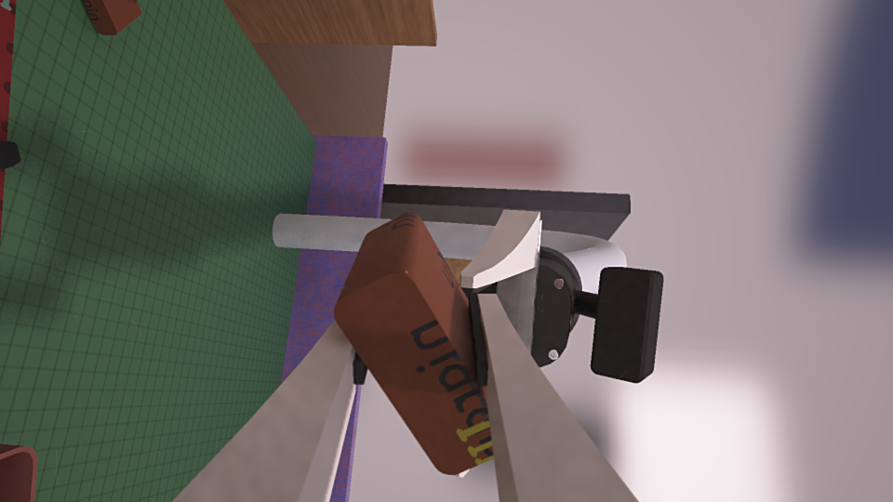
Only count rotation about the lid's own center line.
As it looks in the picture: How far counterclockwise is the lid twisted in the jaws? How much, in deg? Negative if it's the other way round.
29

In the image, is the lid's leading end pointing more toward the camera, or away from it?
away
